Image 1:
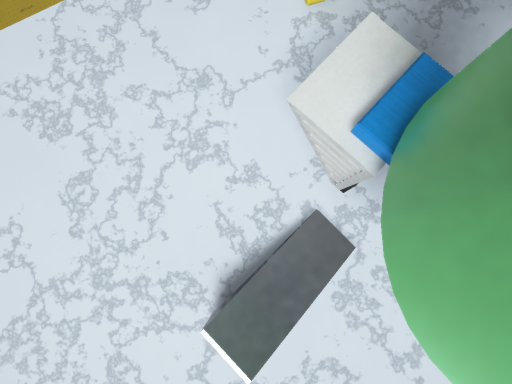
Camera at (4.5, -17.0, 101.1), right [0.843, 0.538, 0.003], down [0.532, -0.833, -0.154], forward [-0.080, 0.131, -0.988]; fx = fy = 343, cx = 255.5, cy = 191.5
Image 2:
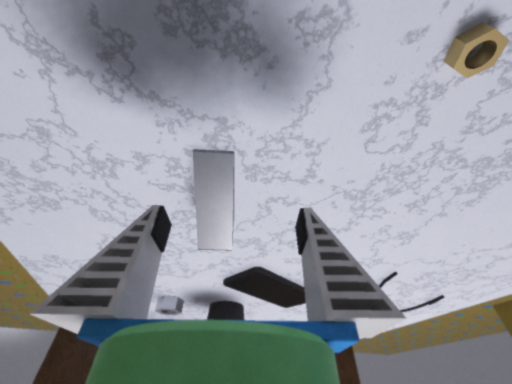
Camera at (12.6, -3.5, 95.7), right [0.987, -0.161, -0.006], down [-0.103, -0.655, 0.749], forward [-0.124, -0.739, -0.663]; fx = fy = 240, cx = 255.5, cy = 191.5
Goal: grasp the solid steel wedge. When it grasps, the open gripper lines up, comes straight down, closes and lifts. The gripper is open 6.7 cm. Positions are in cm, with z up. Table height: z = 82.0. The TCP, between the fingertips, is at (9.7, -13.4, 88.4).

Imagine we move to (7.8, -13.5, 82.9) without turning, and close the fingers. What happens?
The fingers miss it, and close on air.
